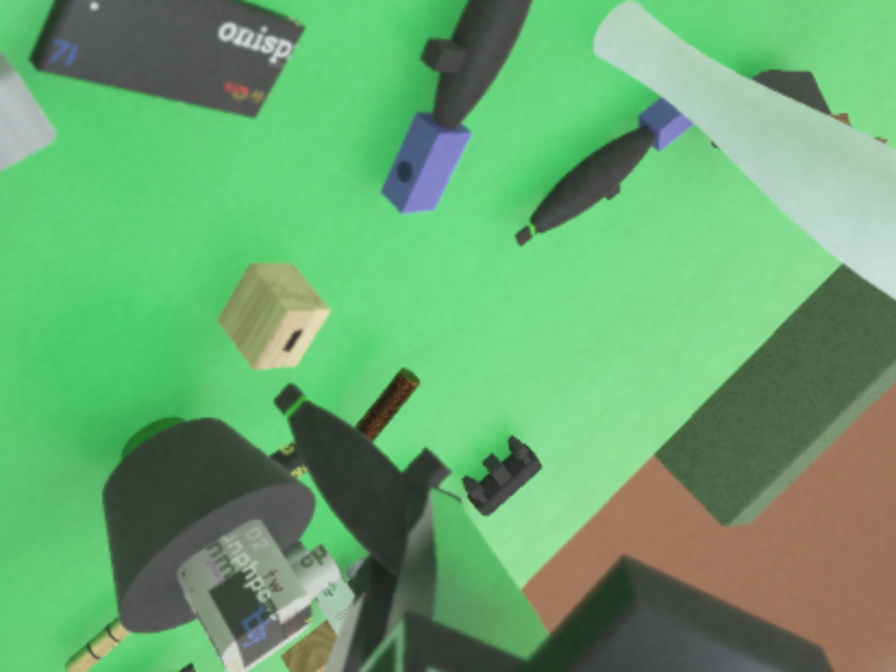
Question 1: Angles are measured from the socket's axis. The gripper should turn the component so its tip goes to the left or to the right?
So the tip goes to the right.
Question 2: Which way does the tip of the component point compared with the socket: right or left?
Left
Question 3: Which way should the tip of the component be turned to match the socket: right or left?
Right
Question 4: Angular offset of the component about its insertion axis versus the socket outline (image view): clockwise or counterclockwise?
clockwise
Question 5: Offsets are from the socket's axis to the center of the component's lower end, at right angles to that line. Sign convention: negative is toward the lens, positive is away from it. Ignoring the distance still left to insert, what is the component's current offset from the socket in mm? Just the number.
-8.9
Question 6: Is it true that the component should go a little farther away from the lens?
Yes
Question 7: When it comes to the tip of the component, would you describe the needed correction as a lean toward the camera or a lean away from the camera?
Toward
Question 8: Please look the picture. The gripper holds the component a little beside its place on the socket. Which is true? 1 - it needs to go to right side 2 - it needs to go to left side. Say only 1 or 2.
1
